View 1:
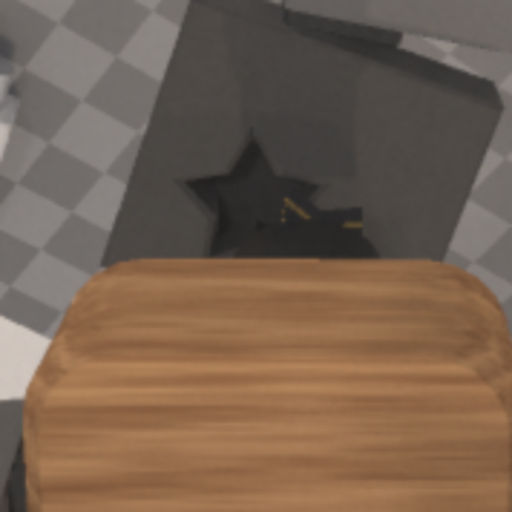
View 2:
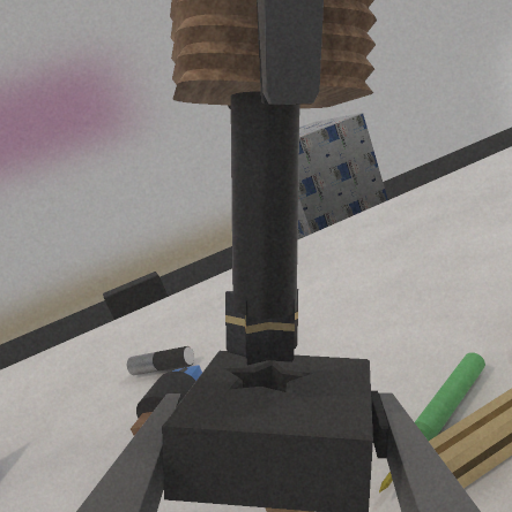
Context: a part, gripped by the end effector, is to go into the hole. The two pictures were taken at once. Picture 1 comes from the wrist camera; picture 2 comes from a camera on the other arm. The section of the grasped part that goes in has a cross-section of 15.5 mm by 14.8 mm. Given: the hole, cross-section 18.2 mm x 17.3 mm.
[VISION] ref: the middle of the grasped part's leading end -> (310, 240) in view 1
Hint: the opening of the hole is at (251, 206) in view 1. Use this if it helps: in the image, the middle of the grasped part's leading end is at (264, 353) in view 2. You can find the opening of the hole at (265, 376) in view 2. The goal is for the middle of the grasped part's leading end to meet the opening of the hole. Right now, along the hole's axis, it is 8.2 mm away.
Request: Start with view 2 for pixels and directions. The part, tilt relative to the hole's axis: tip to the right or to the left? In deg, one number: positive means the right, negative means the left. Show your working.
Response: Tip at (264, 353)
30 mm back along its center line: (264, 210)
If it were straight, that would be at (266, 210)
The difference has a component of 1.7 px to the left
At about 5.06 px/mm, that's 1.7 / 5.06 = 0.3 mm
Its rear end leans asin(0.3 / 30) = 1° that way, so its tip points to the right
So: +1
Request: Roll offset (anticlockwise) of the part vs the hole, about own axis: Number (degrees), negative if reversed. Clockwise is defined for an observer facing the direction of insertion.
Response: +20
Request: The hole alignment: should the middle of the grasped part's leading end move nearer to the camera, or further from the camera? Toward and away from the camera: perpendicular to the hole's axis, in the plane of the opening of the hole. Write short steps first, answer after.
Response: View 2: tip at (264, 353), hole at (265, 376)
View 1: tip at (310, 240), hole at (251, 206)
Let g be the gap along the axis, d the offset away from view 2's camera, and s the offset to the right in view 2
s ≈ -0.4 mm
In view 2 it looks 4.7 mm out along the axis: 0.93 g + 0.36 d = 4.7
In view 1 it looks 8.3 mm across the axis (right is positive): -1.0 d - 0.05 s = 8.3
Solving: g = 8.3 mm, d = -8.3 mm
So: further
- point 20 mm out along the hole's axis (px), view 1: (239, 258)
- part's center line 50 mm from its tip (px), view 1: (288, 422)
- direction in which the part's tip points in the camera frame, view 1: [-0.01, -0.26, 0.97]
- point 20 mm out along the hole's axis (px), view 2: (267, 290)
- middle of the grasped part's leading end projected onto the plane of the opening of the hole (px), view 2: (263, 390)
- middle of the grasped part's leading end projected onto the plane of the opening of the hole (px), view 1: (312, 220)
